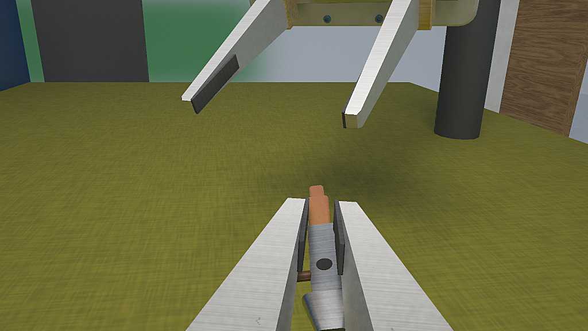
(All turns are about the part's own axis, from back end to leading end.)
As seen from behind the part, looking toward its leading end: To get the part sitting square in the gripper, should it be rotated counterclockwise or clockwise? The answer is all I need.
clockwise

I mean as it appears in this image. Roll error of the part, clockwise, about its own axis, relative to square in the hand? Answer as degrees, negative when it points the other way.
-9
